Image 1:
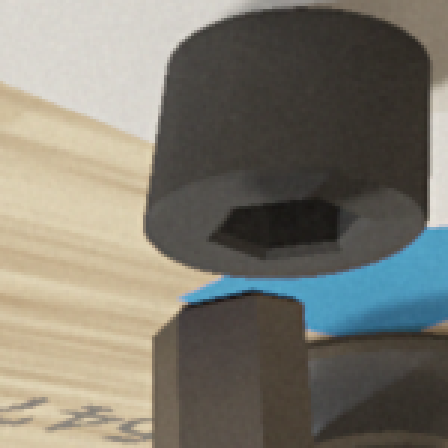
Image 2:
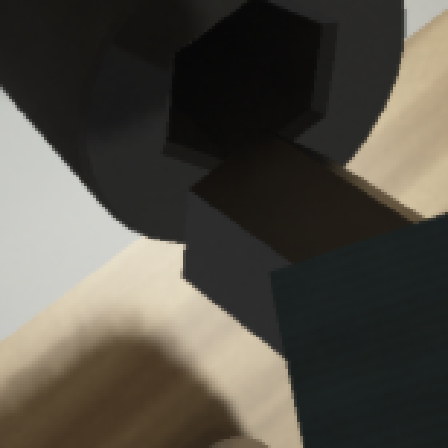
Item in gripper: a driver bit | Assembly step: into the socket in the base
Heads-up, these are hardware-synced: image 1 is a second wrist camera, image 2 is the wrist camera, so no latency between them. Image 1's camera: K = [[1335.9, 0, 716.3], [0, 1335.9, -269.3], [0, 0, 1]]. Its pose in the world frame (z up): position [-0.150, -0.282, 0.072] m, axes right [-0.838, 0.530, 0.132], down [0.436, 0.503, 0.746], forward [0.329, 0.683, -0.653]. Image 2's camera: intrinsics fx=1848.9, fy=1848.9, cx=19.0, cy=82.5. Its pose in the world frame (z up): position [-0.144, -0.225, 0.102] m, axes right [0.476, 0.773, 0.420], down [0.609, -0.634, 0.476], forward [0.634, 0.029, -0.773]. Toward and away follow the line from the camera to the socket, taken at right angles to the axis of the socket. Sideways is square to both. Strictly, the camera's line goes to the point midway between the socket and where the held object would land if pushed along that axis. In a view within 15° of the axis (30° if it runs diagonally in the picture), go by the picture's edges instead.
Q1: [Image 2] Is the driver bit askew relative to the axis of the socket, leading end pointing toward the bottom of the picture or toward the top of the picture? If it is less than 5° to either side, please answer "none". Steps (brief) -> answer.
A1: Leading end at (248, 211)
10 mm back along its center line: (376, 301)
If it were straight, that would be at (360, 326)
The difference has a component of 29.5 px toward the top of the picture
At about 21.71 px/mm, that's 29.5 / 21.71 = 1.4 mm
Its rear end leans asin(1.4 / 10) = 8° that way, so its leading end points toward the bottom of the picture
Answer: down
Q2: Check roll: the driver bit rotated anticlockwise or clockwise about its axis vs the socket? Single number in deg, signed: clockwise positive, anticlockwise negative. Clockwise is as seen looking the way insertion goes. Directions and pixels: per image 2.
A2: 3
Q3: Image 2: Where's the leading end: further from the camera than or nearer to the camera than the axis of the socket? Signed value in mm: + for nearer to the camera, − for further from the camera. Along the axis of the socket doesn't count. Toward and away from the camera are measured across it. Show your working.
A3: Image 2: leading end at (248, 211), socket at (250, 87)
Image 1: leading end at (229, 310), socket at (289, 230)
Let g be the gap along the axis, d the offset away from image 2's camera, and s the offset downward in image 2
s ≈ 4.7 mm
In image 2 it looks 4.2 mm out along the axis: 0.7 g + 0.71 d - 0.02 s = 4.2
In image 1 it looks 5.0 mm out along the axis: 0.93 g + 0.31 d - 0.21 s = 5.0
Solving: g = 6.6 mm, d = -0.4 mm
Answer: 0.4
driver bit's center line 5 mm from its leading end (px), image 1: (231, 388)
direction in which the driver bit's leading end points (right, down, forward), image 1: [-0.25, -0.78, 0.58]
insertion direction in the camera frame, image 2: [-0.42, -0.48, 0.77]
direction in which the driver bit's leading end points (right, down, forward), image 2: [-0.49, -0.36, 0.80]
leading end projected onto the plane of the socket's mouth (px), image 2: (184, 145)
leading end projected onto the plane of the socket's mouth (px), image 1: (238, 214)
